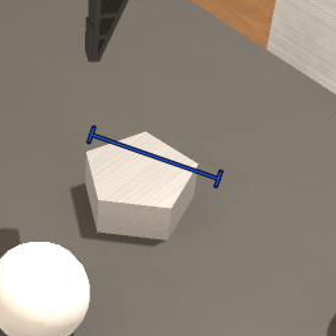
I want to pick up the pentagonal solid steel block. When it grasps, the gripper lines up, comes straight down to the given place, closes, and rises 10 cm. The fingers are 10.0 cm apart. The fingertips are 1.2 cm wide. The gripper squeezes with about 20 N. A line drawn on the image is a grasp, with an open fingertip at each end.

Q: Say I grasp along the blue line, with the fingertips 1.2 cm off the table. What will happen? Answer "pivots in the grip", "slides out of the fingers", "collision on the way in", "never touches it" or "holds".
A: slides out of the fingers
